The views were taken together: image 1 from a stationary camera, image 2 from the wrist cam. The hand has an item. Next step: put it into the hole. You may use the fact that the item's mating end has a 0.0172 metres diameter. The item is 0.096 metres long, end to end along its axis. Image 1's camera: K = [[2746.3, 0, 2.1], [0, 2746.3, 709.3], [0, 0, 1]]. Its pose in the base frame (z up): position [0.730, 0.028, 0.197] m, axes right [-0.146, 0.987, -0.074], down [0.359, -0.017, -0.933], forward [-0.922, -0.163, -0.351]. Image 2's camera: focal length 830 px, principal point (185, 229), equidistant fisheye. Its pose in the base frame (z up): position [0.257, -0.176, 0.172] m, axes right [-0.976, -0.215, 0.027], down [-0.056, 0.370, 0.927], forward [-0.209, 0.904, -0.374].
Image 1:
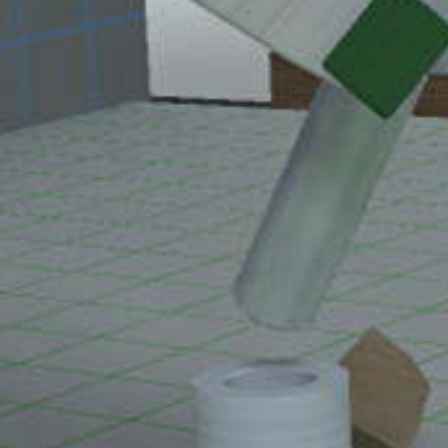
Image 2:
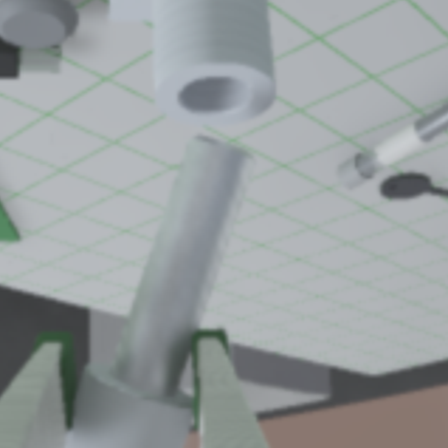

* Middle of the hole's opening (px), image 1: (269, 377)
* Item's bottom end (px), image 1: (271, 309)
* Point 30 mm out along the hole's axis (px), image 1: (263, 223)
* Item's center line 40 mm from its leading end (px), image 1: (350, 131)
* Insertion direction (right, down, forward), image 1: [0.07, 0.93, 0.35]
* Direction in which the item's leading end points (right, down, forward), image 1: [-0.30, 0.72, 0.62]
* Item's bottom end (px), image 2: (224, 145)
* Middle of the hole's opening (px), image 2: (215, 96)
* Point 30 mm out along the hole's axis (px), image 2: (221, 208)
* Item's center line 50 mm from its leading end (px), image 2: (156, 342)
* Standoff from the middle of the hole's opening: 13.0 mm
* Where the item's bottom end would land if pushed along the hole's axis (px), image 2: (221, 98)
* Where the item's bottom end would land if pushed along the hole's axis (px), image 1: (273, 375)

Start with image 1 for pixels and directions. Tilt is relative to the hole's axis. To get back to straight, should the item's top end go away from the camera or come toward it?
Away

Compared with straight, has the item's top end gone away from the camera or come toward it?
Toward

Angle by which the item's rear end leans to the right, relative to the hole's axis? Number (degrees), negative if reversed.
23

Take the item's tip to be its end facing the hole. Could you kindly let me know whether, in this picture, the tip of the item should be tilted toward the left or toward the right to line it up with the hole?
The tip should be tilted toward the right.

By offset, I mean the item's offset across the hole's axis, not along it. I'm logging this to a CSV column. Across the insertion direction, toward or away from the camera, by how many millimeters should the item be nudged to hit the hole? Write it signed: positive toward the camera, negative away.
1.7

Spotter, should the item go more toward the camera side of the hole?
Yes

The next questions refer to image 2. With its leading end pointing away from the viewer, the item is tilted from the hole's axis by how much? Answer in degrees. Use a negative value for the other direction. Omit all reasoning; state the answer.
-20

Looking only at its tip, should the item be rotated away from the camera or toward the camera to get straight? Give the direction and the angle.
Away from the camera, 20°
